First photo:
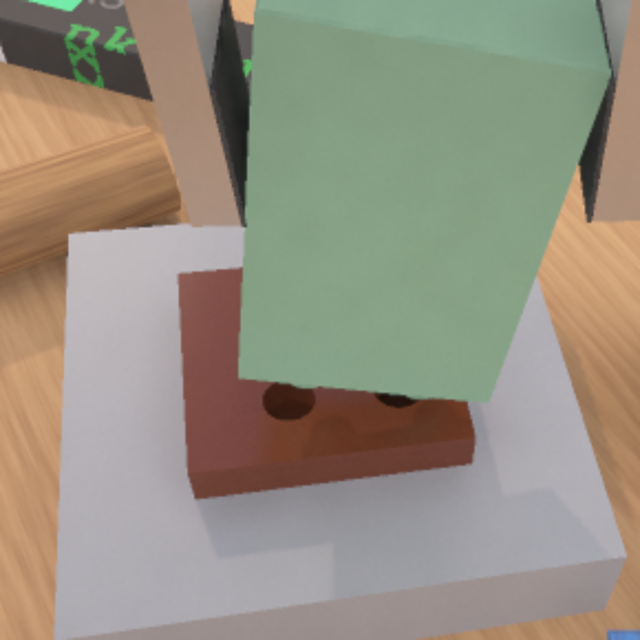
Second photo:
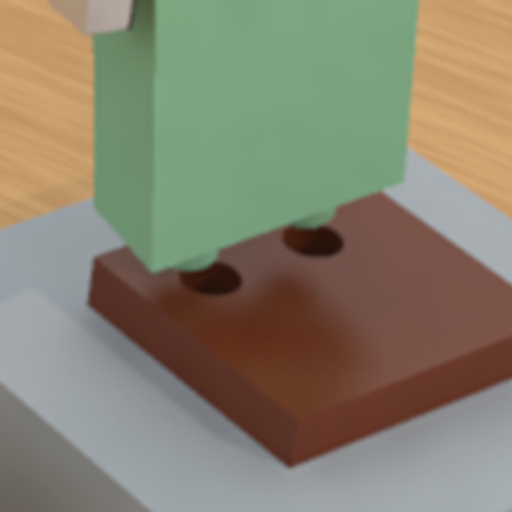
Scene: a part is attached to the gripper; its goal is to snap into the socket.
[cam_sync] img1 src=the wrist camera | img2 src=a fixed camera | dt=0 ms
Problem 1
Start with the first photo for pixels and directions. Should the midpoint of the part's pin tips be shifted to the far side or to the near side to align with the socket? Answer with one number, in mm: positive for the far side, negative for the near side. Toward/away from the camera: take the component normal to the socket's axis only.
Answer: 0
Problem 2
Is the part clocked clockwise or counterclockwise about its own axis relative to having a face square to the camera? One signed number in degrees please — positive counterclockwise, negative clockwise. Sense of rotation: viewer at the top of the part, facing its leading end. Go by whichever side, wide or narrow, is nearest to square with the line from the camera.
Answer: +7
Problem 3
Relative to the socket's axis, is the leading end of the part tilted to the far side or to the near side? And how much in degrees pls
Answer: near side, 1°
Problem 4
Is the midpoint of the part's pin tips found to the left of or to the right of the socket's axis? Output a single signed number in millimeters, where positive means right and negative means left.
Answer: +3
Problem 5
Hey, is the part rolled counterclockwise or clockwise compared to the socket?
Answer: clockwise
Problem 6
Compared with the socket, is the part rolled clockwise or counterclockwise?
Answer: clockwise
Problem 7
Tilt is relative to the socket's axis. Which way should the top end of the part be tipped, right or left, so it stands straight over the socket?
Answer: It should be tipped left.
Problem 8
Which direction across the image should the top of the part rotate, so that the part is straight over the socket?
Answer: Left
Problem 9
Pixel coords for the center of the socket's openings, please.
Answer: (344, 393)
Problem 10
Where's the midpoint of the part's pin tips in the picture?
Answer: (362, 376)
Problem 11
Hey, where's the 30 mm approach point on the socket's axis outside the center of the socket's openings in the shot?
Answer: (337, 271)
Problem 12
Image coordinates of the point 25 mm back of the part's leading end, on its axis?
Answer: (383, 272)
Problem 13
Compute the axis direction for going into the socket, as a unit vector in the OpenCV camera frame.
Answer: [-0.06, 0.57, 0.82]
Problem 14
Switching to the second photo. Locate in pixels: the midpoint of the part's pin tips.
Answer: (247, 233)
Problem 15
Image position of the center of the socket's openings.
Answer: (262, 258)
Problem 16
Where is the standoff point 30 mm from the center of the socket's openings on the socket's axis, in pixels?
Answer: (294, 74)
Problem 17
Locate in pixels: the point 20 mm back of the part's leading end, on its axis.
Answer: (251, 117)
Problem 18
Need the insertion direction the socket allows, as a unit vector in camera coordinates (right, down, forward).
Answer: [-0.04, 0.73, 0.68]
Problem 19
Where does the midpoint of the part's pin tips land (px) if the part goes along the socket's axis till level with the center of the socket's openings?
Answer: (242, 262)
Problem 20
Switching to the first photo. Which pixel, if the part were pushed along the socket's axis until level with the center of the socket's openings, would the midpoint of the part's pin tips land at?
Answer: (362, 394)
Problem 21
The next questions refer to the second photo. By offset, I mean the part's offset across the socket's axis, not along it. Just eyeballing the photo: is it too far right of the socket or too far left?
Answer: It's too far left.
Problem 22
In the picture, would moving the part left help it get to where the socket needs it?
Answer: No
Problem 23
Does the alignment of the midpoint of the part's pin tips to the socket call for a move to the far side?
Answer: yes
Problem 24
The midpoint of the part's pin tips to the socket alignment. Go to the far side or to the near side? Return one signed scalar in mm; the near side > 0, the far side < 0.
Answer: -2
